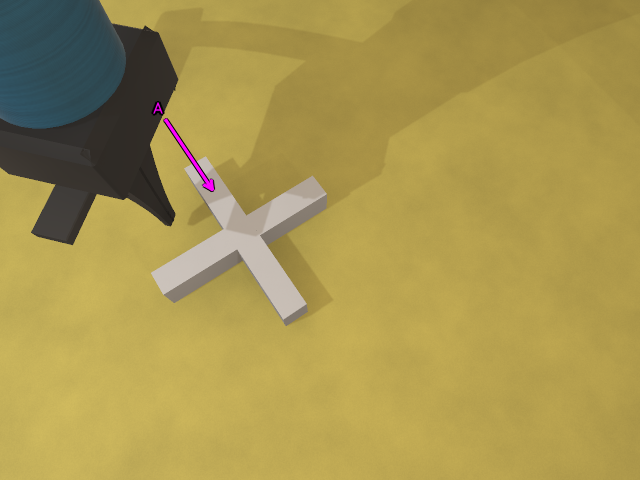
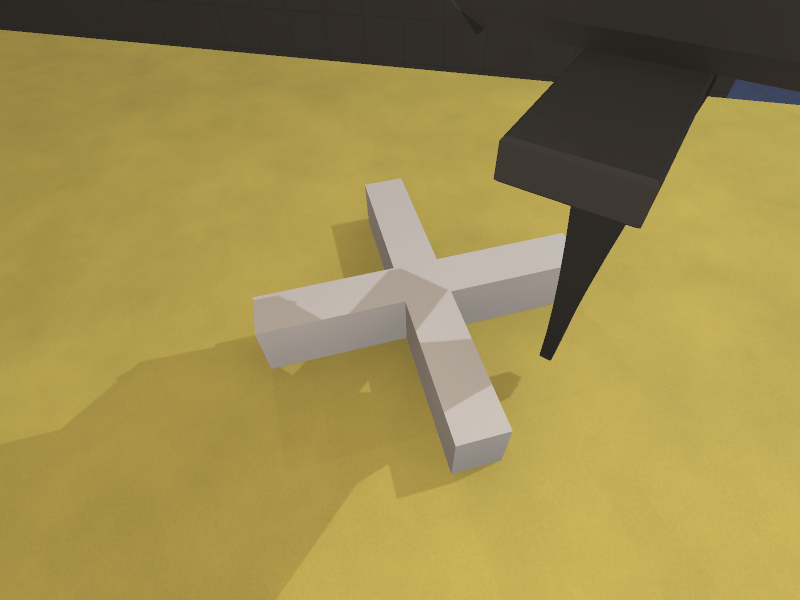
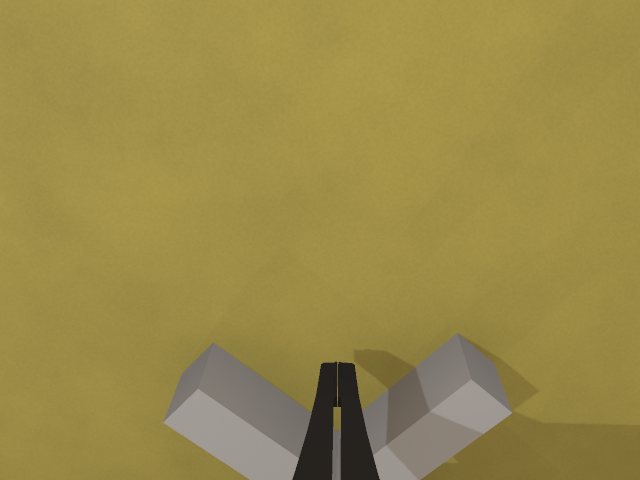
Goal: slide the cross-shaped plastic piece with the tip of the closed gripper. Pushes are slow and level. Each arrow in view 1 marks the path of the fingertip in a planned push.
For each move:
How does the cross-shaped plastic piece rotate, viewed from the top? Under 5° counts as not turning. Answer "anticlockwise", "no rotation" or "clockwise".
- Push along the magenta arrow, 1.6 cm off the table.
no rotation
